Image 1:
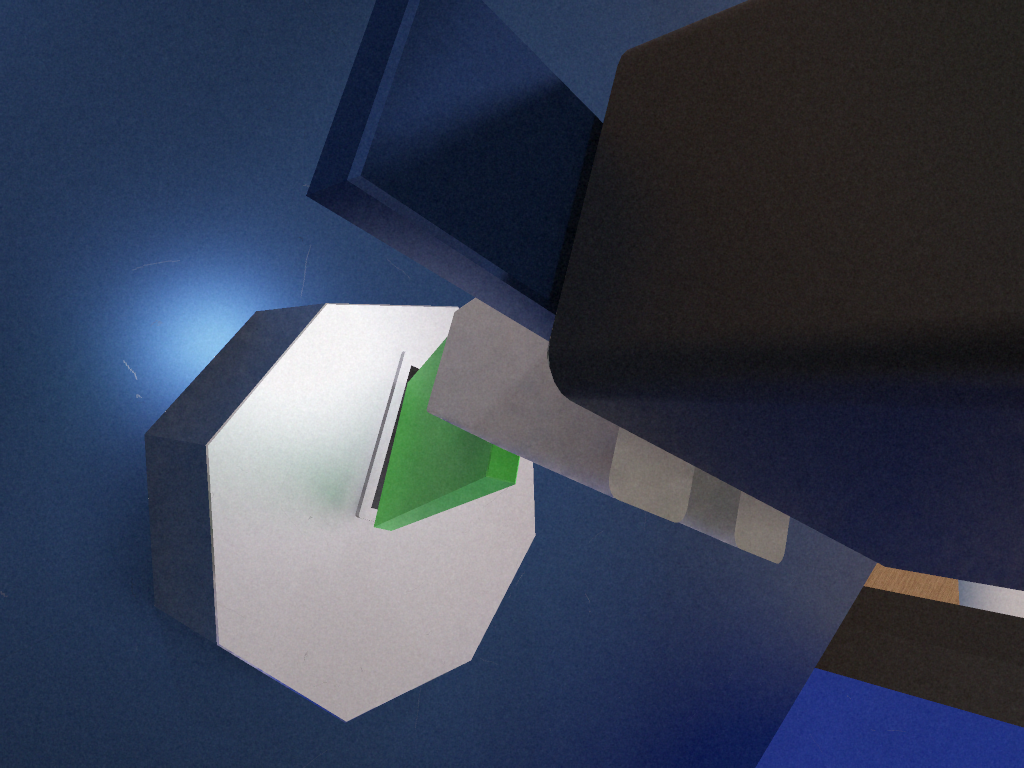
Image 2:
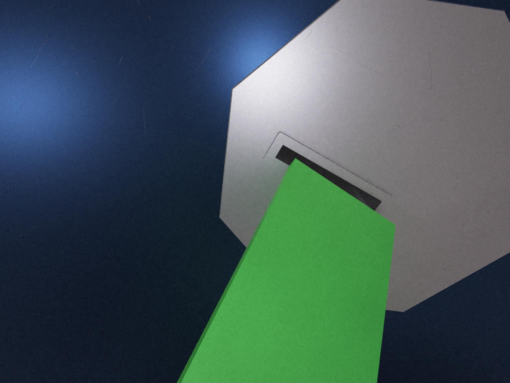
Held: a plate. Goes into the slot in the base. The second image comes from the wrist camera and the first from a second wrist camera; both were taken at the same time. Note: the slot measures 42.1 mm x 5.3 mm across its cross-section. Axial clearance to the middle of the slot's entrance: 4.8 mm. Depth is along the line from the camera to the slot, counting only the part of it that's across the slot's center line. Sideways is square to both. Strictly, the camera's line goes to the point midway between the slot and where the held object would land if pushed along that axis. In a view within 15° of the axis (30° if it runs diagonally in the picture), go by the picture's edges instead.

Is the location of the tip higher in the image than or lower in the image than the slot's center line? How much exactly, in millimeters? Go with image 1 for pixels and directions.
4.8 mm lower
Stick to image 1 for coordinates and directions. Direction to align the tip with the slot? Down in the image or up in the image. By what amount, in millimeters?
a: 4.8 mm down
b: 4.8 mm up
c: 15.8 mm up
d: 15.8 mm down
b
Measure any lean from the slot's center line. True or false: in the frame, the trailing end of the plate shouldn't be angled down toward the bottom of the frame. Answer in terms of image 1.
False
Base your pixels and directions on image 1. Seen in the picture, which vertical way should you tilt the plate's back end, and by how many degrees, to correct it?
Down, 12°
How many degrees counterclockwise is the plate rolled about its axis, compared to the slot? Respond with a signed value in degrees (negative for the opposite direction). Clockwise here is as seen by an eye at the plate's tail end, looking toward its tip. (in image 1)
-1
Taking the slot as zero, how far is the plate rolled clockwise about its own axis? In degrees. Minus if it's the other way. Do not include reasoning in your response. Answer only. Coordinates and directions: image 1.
1
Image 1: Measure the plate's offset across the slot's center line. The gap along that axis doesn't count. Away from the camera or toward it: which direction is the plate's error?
Toward the camera.
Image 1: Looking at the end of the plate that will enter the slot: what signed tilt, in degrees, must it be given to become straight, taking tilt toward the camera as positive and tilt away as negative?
27°
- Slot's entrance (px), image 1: x=398, y=437
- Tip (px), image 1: x=399, y=454
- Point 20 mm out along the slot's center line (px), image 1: x=445, y=442
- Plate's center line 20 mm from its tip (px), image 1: x=417, y=440
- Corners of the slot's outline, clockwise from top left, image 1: x=411, y=365, x=424, y=371, x=385, y=511, x=371, y=507
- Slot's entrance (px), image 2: x=329, y=179
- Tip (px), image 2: x=341, y=195
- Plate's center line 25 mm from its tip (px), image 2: x=325, y=248
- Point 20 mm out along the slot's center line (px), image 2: x=342, y=200
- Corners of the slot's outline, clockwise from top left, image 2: x=282, y=144, x=381, y=201, x=373, y=212, x=275, y=157
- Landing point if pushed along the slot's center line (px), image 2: x=338, y=190
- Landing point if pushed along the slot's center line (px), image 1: x=389, y=453
